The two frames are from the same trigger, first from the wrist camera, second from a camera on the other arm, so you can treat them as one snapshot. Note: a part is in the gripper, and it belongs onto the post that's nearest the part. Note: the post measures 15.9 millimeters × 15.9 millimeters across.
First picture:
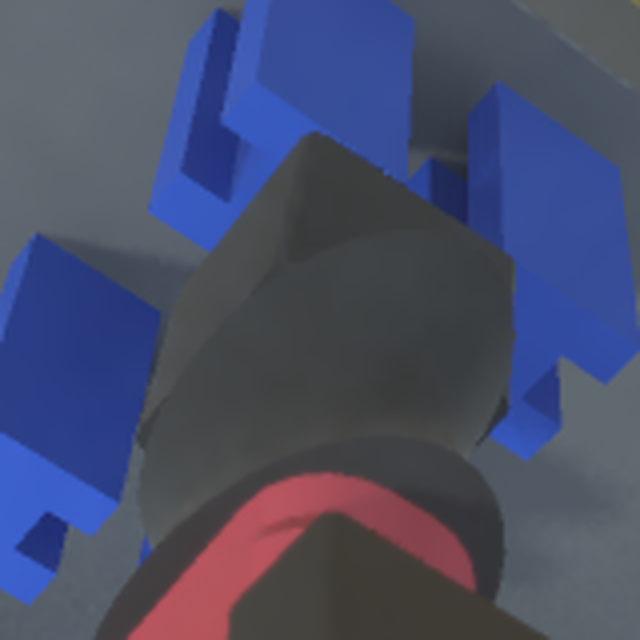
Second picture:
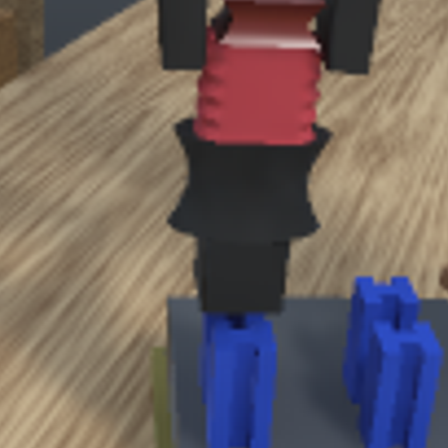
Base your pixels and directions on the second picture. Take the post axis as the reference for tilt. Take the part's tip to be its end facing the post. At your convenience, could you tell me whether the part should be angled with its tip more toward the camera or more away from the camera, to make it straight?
Toward
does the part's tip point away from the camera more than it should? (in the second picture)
yes
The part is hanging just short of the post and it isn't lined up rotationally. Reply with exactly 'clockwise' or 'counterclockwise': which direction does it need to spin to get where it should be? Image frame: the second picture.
clockwise
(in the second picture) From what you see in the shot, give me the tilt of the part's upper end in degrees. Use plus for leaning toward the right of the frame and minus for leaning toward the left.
2°
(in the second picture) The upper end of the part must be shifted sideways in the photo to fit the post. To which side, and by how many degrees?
Left, 2°
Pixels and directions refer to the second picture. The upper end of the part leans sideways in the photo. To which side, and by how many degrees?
Right, 2°
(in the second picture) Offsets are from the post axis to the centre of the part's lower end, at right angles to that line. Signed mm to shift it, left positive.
-2.6 mm
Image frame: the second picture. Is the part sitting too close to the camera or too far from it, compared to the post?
Too far
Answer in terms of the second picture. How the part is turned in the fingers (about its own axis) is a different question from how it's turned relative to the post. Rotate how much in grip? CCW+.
-2°
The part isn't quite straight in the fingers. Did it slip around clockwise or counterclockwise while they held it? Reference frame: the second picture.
It slipped around counterclockwise, 2 degrees.
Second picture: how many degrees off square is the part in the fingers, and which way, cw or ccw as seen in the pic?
2° ccw
